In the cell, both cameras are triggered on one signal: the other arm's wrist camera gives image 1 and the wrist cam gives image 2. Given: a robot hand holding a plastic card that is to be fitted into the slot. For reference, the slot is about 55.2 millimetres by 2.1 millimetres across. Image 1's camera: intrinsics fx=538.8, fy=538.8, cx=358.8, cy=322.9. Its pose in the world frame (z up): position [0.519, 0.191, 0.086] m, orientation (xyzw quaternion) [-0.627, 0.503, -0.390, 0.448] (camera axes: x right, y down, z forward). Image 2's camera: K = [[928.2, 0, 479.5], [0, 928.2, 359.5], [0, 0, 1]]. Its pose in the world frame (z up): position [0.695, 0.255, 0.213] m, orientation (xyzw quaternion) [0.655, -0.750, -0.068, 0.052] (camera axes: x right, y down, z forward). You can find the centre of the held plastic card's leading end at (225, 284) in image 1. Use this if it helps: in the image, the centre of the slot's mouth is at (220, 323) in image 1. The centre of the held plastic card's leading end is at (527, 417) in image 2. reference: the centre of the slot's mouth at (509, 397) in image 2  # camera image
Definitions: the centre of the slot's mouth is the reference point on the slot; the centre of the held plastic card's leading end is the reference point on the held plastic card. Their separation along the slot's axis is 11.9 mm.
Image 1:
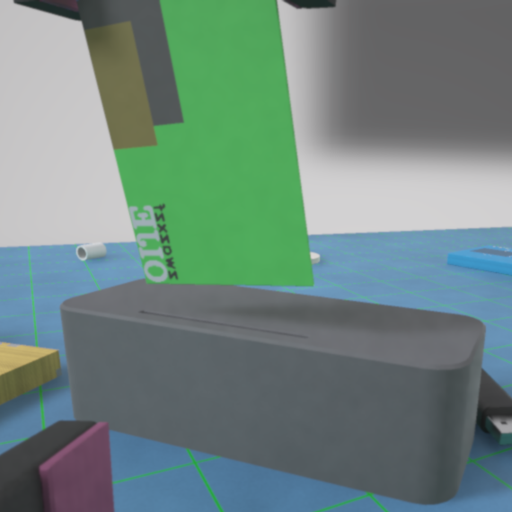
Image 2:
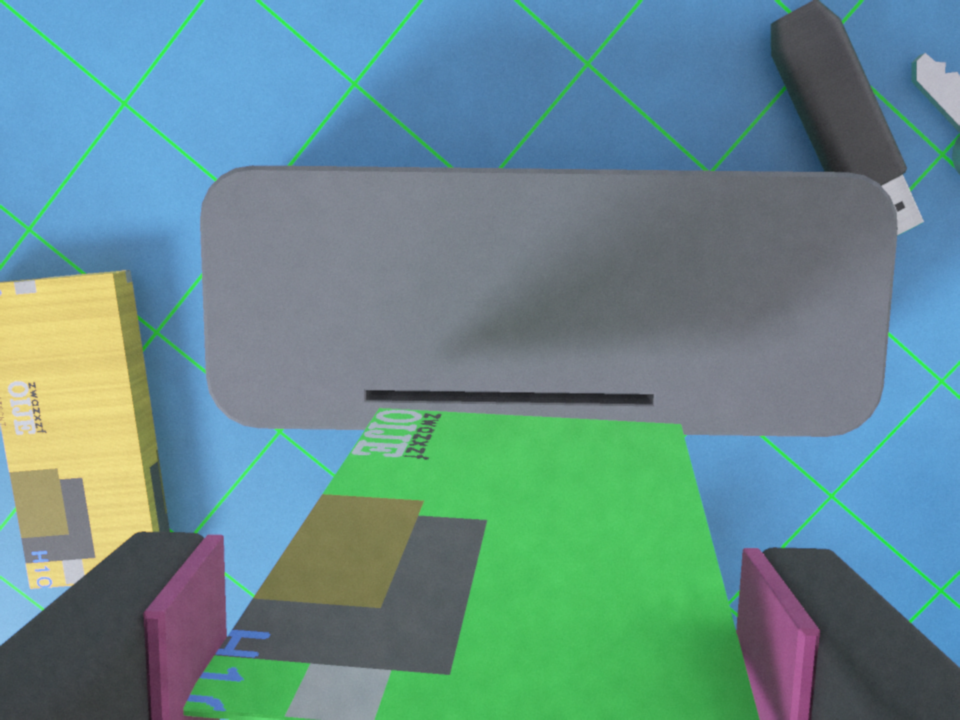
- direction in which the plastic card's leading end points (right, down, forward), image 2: [0.11, -0.28, 0.95]
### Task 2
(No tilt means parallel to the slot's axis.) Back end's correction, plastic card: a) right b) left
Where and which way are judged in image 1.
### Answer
a
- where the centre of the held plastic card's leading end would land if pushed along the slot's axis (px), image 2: (525, 403)
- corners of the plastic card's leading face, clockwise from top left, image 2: (386, 408), (672, 423), (672, 428), (387, 412)
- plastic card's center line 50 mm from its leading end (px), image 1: (187, 89)
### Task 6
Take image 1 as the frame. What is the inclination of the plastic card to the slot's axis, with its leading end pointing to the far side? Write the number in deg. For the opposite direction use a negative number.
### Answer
2
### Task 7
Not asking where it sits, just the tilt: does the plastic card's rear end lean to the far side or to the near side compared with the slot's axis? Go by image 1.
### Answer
near side
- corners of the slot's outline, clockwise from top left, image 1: (140, 312), (144, 310), (308, 335), (305, 337)
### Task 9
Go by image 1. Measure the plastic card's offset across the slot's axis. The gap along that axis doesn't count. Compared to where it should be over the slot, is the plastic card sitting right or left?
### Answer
right
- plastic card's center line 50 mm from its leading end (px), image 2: (501, 550)
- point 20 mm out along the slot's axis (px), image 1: (217, 254)
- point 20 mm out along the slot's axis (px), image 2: (512, 422)
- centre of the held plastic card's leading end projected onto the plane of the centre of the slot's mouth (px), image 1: (227, 325)
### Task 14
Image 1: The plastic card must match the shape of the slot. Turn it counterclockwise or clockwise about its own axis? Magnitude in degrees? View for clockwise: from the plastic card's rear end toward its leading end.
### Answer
counterclockwise, 1°
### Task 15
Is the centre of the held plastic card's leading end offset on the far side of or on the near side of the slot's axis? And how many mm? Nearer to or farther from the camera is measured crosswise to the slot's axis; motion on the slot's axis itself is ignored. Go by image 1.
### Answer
near side, 3 mm
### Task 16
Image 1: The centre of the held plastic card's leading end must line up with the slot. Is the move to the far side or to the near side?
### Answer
far side
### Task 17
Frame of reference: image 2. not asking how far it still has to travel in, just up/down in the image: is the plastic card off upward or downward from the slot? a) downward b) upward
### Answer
a
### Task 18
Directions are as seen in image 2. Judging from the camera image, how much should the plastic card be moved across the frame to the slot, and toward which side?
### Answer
3 mm toward the left
